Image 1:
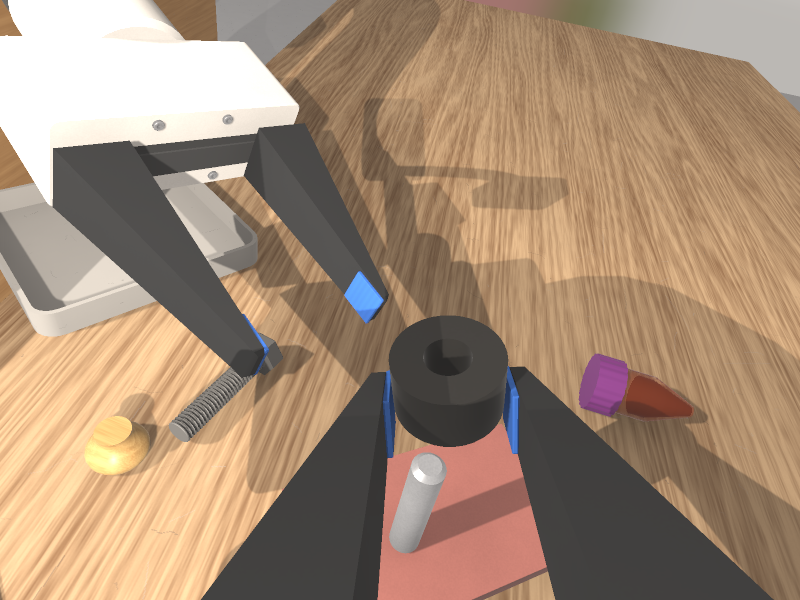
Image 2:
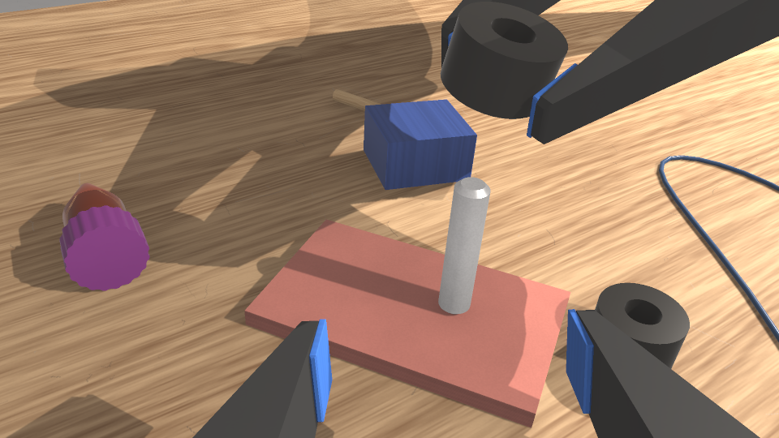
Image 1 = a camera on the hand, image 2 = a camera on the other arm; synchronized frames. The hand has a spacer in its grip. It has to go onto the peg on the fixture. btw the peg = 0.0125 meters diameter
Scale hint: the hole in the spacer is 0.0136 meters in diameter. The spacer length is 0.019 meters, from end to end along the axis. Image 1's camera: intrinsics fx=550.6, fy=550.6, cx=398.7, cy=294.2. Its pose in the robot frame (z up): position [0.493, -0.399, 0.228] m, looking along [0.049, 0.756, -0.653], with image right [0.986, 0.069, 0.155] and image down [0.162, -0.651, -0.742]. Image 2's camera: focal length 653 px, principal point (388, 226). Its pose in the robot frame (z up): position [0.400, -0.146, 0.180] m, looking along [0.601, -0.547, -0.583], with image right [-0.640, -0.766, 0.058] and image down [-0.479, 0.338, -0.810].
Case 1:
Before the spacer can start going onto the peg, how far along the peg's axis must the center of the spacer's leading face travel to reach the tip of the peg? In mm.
35.6 mm
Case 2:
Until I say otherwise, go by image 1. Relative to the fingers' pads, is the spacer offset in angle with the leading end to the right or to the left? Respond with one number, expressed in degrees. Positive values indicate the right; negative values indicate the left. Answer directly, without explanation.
0.0
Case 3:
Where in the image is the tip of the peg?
(430, 465)
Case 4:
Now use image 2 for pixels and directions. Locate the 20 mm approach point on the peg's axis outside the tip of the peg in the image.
(481, 130)
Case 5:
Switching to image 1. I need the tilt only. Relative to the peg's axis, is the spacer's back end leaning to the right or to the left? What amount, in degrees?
left, 12.0°
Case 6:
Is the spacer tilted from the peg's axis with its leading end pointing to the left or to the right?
right
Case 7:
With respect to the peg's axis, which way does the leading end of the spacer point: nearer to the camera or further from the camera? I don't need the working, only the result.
further
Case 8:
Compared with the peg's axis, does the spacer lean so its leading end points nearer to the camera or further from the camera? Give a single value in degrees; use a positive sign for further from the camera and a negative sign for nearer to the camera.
4.8
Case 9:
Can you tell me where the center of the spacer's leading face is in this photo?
(448, 399)
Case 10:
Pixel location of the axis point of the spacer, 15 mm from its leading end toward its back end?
(448, 366)
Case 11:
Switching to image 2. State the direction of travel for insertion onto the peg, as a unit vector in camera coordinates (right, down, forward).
[-0.06, 0.81, 0.58]
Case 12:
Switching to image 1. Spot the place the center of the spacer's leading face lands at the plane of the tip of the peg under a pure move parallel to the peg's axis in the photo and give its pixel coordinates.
(426, 464)
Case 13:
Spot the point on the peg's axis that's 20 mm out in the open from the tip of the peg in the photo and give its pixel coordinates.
(442, 431)
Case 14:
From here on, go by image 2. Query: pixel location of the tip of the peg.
(473, 183)
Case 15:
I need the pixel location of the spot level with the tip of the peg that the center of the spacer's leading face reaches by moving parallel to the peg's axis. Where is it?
(475, 185)
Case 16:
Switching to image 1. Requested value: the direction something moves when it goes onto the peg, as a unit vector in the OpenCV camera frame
[-0.15, 0.74, 0.65]
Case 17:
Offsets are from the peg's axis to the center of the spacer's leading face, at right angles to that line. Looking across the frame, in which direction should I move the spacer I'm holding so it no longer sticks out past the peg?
To the right.
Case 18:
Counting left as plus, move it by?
-1.3 mm
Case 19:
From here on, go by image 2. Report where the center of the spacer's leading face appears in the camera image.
(491, 86)
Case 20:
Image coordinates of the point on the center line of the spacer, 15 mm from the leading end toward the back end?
(508, 43)
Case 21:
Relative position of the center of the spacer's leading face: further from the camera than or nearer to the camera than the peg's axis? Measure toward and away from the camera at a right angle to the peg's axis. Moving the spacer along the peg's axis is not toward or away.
nearer
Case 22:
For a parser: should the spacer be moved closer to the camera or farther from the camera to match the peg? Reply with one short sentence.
It should be moved farther from the camera.
